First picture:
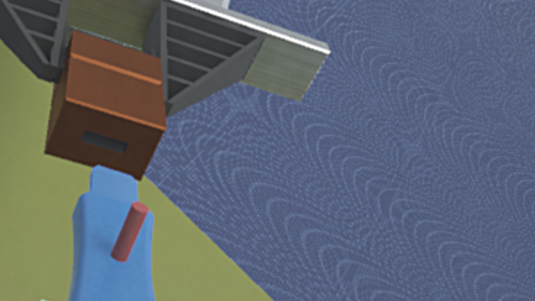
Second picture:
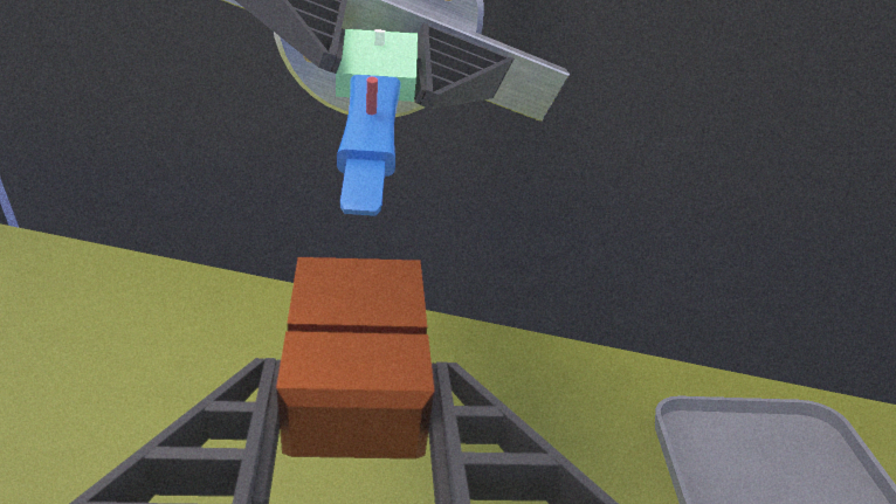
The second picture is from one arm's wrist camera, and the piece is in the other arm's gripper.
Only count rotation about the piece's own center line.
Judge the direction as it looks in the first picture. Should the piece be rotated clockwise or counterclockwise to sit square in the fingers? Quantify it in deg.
counterclockwise, 19.2 deg

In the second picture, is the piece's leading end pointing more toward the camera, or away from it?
toward
